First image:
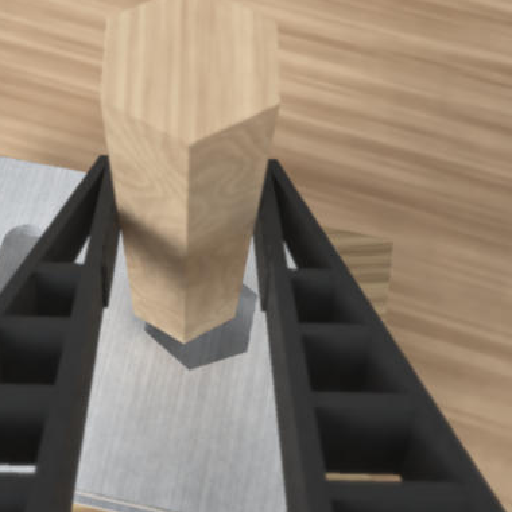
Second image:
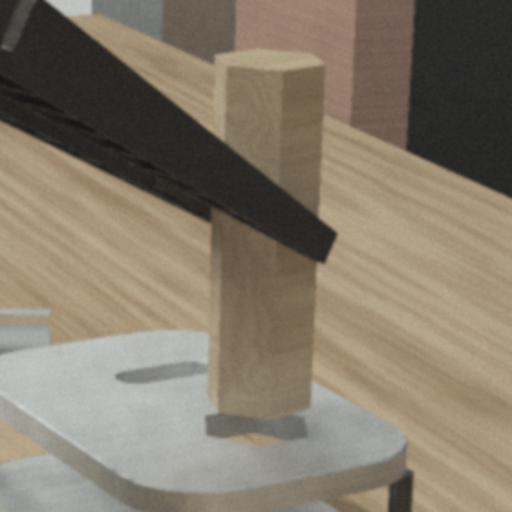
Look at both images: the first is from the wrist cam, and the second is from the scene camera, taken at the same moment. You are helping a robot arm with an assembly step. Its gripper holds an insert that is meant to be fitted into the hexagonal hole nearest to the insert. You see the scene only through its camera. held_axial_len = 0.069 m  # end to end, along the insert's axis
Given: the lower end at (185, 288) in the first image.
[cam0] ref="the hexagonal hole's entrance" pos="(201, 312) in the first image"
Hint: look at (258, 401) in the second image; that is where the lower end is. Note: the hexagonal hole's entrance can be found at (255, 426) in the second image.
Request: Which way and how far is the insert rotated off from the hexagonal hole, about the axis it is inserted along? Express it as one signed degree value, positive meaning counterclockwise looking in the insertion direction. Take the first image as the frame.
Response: +11°
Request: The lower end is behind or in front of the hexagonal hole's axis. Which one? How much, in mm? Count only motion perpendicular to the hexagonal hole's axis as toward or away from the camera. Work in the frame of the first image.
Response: behind, 3.5 mm
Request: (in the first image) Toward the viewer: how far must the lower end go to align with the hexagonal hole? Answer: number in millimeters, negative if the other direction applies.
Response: 3.5
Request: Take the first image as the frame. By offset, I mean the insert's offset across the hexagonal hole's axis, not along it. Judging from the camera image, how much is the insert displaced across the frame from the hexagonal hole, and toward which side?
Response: 3.4 mm toward the left
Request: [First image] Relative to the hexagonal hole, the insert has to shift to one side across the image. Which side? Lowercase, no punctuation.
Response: right
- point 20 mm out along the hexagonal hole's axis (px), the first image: (204, 273)
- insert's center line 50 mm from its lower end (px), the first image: (188, 151)
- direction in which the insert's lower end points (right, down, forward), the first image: [-0.01, 0.44, 0.90]
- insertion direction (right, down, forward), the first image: [-0.01, 0.44, 0.90]
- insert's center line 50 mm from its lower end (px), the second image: (266, 158)
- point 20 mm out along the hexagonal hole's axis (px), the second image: (259, 331)
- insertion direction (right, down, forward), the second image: [-0.03, 0.93, 0.38]
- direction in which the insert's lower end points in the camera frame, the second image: [-0.03, 0.93, 0.38]
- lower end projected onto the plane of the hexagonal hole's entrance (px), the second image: (257, 418)
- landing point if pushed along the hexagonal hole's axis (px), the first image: (185, 295)
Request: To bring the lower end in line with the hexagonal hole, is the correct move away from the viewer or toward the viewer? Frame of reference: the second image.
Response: toward
